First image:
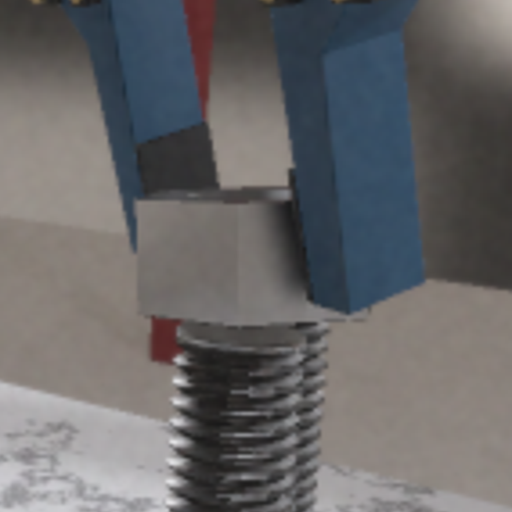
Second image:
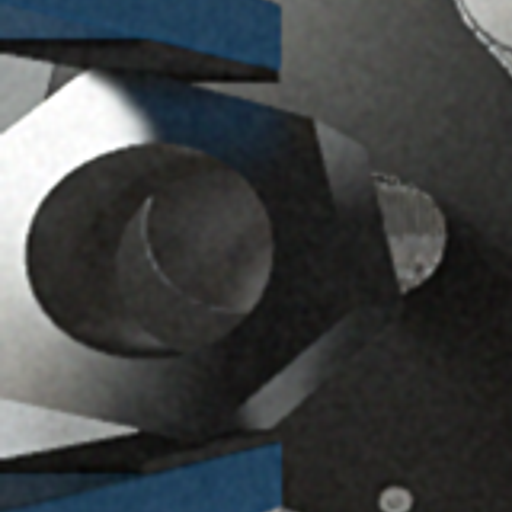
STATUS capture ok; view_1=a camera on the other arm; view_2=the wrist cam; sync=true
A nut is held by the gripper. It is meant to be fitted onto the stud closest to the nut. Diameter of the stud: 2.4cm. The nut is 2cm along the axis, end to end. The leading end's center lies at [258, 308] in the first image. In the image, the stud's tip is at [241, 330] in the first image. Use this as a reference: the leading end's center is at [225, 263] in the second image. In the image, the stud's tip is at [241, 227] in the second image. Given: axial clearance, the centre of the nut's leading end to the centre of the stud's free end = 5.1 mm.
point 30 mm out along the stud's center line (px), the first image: [253, 166]
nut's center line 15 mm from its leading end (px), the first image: [257, 224]
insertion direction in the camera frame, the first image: [-0.04, 0.99, 0.16]
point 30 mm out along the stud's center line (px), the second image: [145, 221]
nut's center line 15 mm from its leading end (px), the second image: [172, 254]
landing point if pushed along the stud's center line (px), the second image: [239, 263]
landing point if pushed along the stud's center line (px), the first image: [256, 336]

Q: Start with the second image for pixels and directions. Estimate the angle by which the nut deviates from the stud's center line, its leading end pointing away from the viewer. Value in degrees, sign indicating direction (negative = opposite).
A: -3

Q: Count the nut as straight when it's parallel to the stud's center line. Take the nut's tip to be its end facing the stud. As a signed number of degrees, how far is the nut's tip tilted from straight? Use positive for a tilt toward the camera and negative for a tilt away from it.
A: +3°

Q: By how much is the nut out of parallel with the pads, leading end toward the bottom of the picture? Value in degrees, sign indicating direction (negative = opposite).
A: 5

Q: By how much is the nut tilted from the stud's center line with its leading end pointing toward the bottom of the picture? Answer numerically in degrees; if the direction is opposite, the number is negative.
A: 4

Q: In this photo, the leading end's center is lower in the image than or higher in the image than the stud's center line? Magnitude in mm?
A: 5 mm lower

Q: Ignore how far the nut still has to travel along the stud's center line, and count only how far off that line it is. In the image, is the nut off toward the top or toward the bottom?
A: Bottom
